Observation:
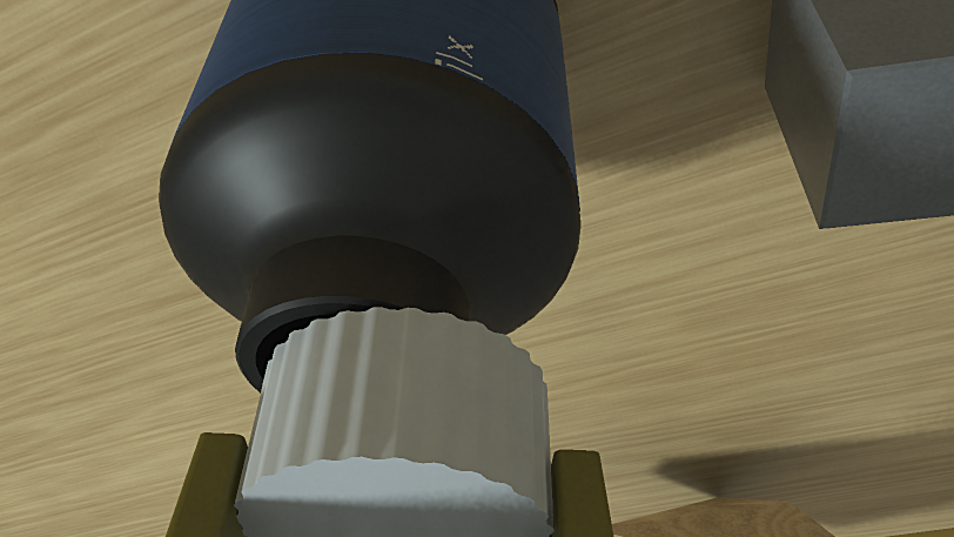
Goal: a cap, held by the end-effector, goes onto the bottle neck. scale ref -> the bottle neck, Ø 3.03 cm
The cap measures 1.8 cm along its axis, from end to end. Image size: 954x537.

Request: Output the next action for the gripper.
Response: Move the cap 7.4 mm left and 1.6 mm towards the camera. Then guide it straight on.
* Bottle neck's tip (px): x=351, y=371
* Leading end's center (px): x=406, y=391
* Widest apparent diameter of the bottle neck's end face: 224 px
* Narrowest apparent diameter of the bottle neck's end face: 121 px
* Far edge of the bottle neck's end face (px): x=347, y=425
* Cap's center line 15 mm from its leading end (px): x=396, y=503
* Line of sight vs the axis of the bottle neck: 58°
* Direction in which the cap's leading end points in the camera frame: [0.05, -0.71, 0.70]
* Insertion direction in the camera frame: [0.05, -0.71, 0.70]
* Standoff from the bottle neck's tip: 1.2 mm
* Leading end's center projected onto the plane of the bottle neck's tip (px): x=407, y=383
